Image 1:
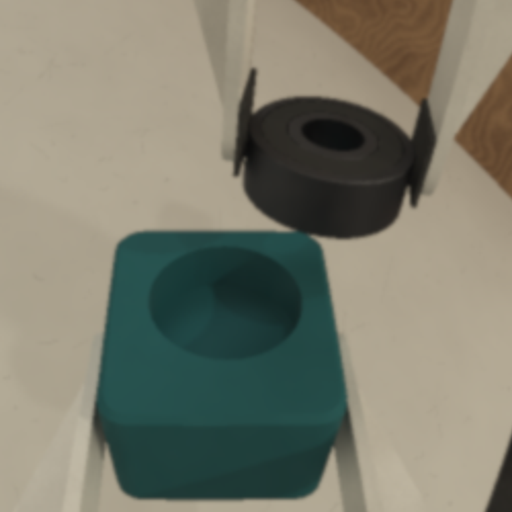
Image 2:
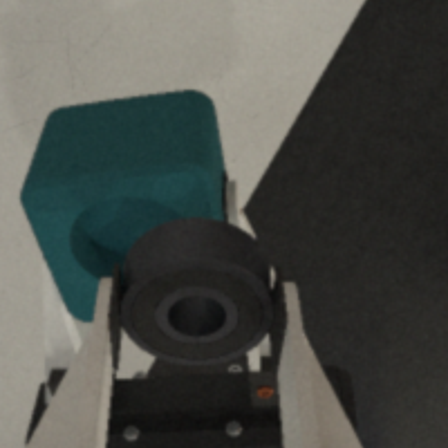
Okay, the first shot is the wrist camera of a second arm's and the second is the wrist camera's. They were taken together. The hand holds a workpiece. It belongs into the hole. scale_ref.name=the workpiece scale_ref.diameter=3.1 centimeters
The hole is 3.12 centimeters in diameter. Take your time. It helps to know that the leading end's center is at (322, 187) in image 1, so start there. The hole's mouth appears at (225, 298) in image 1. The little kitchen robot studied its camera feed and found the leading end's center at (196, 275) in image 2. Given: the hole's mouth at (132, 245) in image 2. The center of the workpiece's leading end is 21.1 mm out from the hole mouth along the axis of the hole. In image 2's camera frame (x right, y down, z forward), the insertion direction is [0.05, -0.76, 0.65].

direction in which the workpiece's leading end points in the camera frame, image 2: [0.02, -0.73, 0.69]
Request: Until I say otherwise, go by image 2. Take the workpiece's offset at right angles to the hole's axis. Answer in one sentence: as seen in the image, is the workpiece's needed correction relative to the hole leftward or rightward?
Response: Its needed correction is leftward.
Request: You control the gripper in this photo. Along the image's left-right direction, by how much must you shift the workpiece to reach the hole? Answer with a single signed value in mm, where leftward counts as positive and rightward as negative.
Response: +15.2 mm
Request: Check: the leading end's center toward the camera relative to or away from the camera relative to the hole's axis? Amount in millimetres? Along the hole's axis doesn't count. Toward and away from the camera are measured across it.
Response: toward, 14.0 mm
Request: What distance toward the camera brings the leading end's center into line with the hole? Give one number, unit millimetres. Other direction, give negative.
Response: -14.0
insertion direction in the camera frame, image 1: [0.00, 0.59, 0.80]
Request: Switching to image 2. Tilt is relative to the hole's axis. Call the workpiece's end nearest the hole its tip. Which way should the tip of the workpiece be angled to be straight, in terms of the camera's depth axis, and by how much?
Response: Toward the camera, 3°
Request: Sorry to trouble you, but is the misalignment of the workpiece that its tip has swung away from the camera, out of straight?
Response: Yes
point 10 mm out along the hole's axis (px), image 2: (128, 275)
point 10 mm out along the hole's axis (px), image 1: (226, 262)
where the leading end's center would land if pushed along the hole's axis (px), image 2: (200, 209)
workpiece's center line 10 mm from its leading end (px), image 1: (331, 143)
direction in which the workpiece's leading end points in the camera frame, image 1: [-0.04, 0.63, 0.78]
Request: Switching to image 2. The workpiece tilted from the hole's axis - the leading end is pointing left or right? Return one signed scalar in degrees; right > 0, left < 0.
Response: -2
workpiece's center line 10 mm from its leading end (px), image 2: (196, 309)
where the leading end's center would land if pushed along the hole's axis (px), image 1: (310, 266)
